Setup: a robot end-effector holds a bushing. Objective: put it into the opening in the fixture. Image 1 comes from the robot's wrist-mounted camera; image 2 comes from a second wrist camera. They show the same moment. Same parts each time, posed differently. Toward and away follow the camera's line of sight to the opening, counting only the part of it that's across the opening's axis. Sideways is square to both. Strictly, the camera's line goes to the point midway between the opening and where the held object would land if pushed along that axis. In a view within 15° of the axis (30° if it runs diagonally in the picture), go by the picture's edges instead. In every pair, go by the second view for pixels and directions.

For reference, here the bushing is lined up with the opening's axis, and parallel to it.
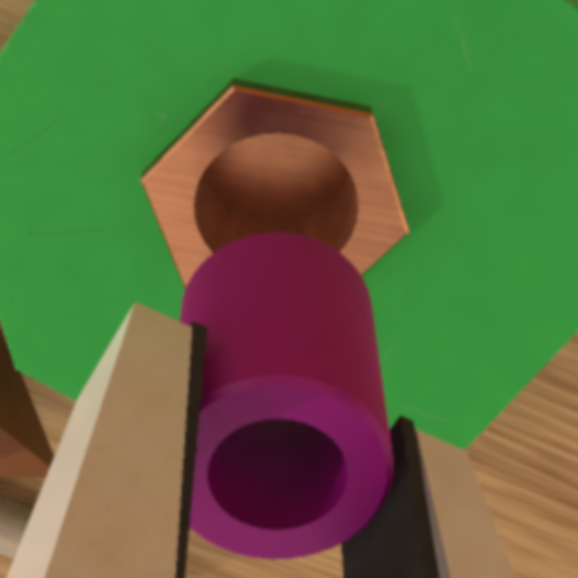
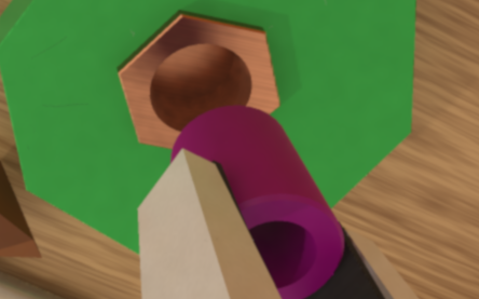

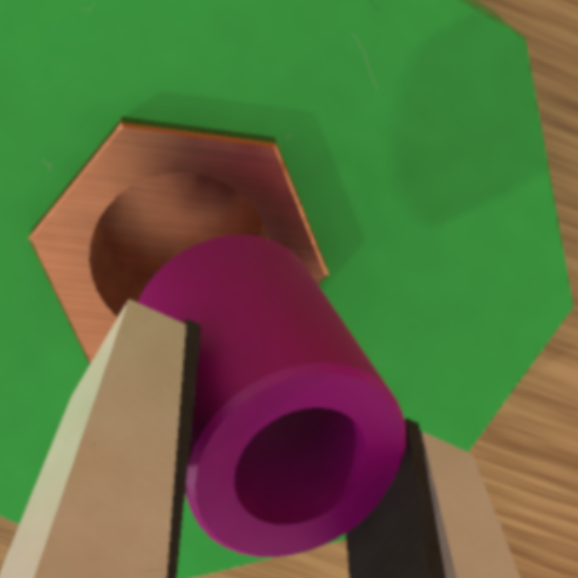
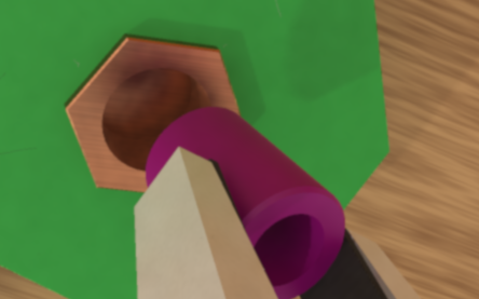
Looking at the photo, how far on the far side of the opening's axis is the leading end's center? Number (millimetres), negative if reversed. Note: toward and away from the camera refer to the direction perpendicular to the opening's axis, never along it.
+5.4

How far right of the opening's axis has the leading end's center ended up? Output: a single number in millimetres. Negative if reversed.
+3.3

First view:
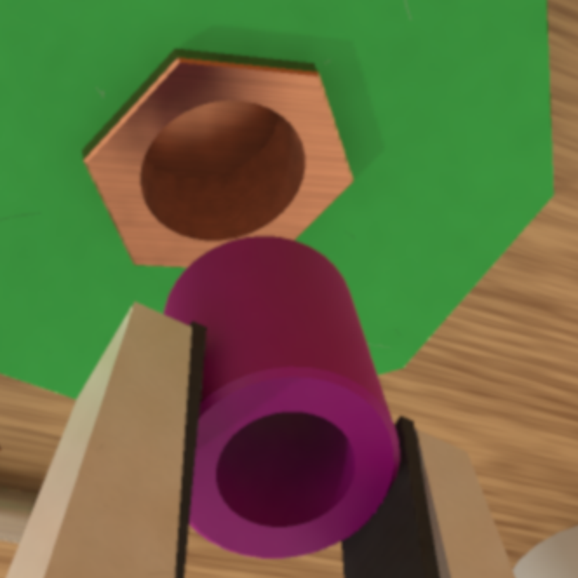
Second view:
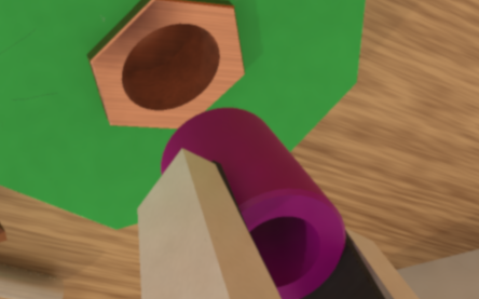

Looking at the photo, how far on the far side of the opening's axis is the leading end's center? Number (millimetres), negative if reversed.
+2.1

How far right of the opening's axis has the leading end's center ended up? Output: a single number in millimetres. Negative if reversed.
-2.3

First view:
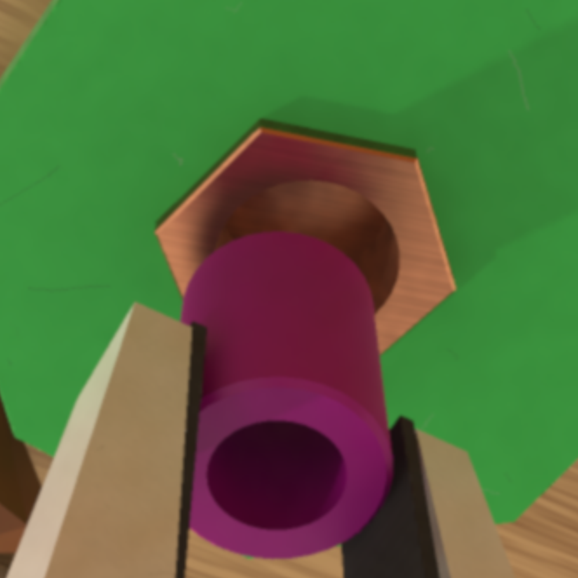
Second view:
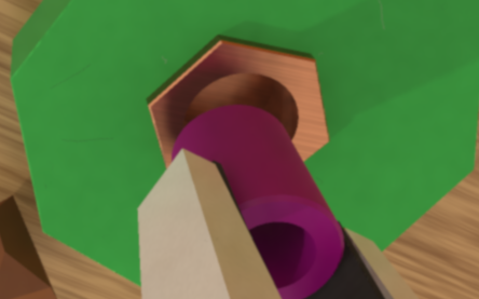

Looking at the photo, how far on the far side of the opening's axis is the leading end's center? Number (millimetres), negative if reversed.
+0.5

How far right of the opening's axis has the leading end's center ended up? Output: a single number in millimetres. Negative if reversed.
-4.5

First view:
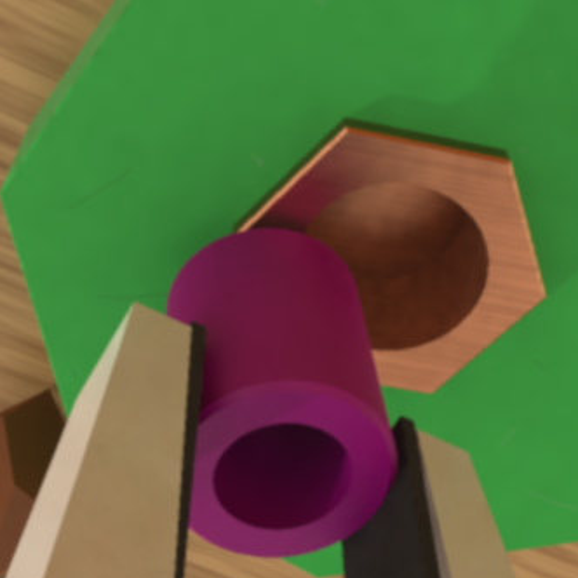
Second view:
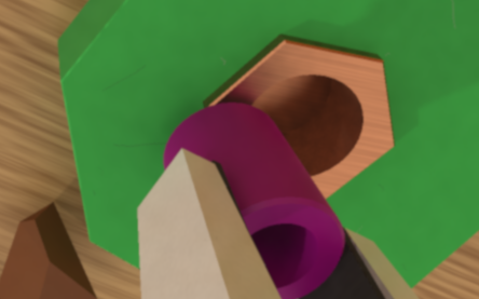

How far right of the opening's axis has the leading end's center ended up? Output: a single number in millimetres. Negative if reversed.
-16.0
